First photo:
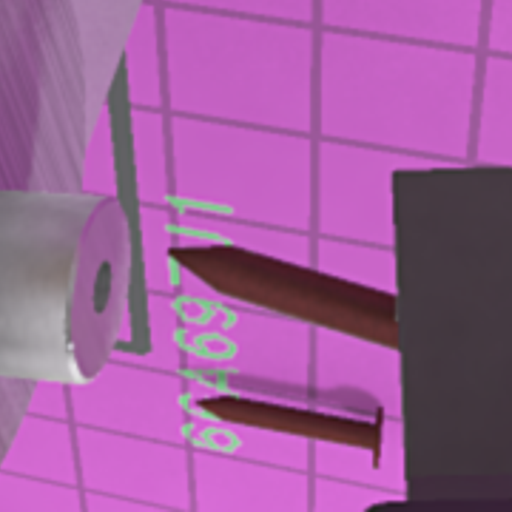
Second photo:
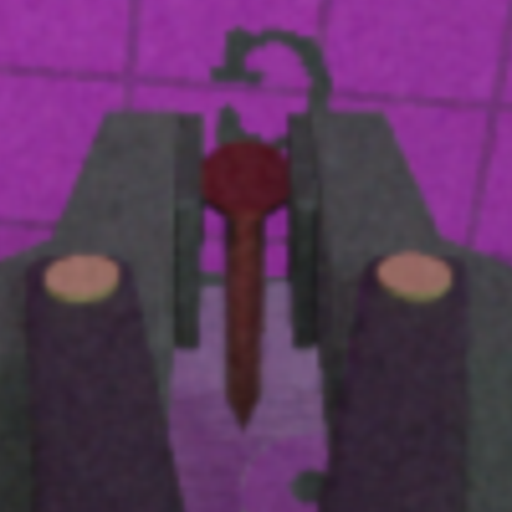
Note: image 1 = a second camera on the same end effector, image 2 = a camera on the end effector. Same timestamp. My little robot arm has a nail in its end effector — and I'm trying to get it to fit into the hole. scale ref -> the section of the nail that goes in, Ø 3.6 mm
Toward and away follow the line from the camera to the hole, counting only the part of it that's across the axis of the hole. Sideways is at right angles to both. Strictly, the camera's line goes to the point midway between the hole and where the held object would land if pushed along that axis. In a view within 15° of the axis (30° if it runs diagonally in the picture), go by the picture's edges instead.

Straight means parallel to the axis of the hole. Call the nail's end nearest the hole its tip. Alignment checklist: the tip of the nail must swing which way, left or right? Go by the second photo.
right
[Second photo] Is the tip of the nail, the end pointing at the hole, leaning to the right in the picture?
No
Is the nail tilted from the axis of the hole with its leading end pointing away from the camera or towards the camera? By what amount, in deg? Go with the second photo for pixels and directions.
9.2 degrees away
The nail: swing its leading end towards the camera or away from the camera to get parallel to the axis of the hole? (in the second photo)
Towards
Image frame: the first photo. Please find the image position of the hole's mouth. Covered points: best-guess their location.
x=102, y=287
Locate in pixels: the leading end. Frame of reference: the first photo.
x=168, y=251
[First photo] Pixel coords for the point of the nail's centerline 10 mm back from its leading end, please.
x=277, y=285
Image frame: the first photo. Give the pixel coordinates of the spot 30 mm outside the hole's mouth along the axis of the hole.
x=439, y=313
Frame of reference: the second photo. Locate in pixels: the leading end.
x=243, y=429
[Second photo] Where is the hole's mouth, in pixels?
x=311, y=486
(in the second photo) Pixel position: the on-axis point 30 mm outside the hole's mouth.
x=287, y=220
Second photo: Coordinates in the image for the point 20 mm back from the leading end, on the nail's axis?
x=244, y=275
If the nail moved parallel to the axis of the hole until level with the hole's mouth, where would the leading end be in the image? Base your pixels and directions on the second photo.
x=250, y=490
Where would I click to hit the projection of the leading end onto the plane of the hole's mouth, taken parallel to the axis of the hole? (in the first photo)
x=87, y=245
